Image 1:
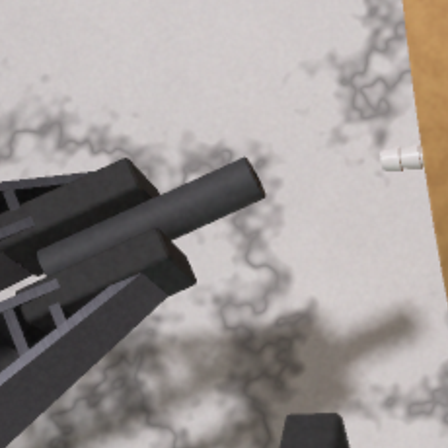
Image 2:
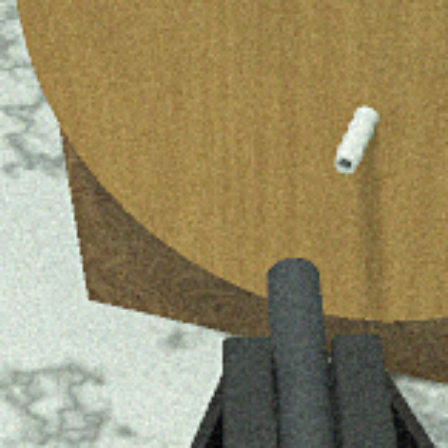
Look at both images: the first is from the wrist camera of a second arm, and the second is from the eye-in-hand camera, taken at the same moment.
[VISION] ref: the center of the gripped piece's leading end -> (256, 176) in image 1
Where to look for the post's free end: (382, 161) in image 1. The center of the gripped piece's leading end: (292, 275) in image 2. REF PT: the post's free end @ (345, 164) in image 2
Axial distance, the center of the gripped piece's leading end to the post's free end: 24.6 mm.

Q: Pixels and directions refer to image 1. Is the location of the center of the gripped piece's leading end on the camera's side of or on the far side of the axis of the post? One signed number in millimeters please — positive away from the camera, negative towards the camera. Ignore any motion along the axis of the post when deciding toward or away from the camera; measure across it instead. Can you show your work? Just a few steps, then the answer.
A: Image 1: leading end at (256, 176), post at (382, 161)
Image 2: leading end at (292, 275), post at (345, 164)
Let g be the gap along the axis, d the offset away from image 1's camera, and s the offset downward in image 1
s ≈ 0.5 mm
In image 1 it looks 23.7 mm out along the axis: 0.99 g - 0.14 d = 23.7
In image 2 it looks 18.8 mm out along the axis: 0.62 g + 0.78 d + 0.13 s = 18.8
Solving: g = 24.6 mm, d = 4.5 mm
Answer: +4.5
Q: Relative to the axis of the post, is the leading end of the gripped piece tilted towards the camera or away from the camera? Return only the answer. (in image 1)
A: away
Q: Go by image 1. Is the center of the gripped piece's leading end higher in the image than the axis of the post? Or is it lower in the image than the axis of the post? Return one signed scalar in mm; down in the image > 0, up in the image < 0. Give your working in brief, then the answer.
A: Leading end at (256, 176), post at (382, 161)
Gap along the axis ≈ 24.6 mm
Pushed straight on, it lands at (386, 163)
Its miss has a component of 2.9 px down in the image
Scale that way ≈ 5.54 px/mm
Offset = 2.9 / 5.54 = 0.5 mm
Answer: +0.5
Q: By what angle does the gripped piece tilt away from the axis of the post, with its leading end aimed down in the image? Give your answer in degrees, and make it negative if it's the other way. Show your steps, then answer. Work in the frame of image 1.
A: Leading end at (256, 176)
30 mm back along its center line: (109, 244)
If it were straight, that would be at (98, 193)
The difference has a component of 51.4 px down in the image
At about 5.49 px/mm, that's 51.4 / 5.49 = 9.4 mm
Its rear end leans asin(9.4 / 30) = 18° that way, so its leading end points up in the image
Answer: -18
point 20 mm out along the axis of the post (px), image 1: (274, 172)
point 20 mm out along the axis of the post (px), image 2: (311, 238)
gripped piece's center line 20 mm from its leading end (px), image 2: (300, 370)
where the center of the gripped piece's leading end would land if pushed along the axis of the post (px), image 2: (334, 184)
